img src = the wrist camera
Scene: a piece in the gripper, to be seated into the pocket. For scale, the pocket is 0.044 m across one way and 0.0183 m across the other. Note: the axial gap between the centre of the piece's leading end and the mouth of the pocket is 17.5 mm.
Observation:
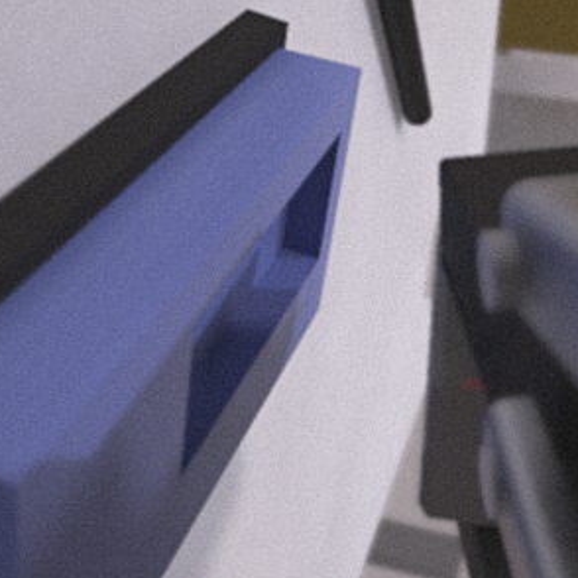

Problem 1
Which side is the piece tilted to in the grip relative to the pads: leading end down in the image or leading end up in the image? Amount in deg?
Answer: Up, 6°
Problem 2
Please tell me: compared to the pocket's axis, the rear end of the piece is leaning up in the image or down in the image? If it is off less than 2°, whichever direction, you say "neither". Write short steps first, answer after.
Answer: Leading end at [432, 323]
10 mm back along its center line: [529, 333]
If it were straight, that would be at [526, 351]
The difference has a component of 18.8 px up in the image
At about 9.69 px/mm, that's 18.8 / 9.69 = 1.9 mm
Its rear end leans asin(1.9 / 10) = 11° that way, so its leading end points down in the image
Answer: Up
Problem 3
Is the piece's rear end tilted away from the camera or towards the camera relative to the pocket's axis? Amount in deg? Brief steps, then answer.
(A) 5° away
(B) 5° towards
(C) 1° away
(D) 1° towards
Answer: If it were straight, the piece would be seen about 86° from end-on
It's seen about 91° from end-on
Its rear end leans 91 - 86 = 5° away from the camera, so its leading end points towards the camera
Answer: A
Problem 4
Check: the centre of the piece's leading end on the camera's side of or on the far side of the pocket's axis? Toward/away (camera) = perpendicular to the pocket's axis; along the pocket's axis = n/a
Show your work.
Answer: Leading end at [432, 323], pocket at [270, 284]
Gap along the axis ≈ 17.5 mm
Pushed straight in, it lands at [276, 276]
Its miss has a component of 3.7 px away from the camera
Scale that way ≈ 2.03 px/mm
Offset = 3.7 / 2.03 = 1.8 mm
Answer: Far side
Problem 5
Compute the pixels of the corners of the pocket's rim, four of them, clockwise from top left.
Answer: [341, 130], [319, 259], [179, 480], [194, 324]
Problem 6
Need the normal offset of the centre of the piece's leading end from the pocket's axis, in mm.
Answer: 2.1 mm
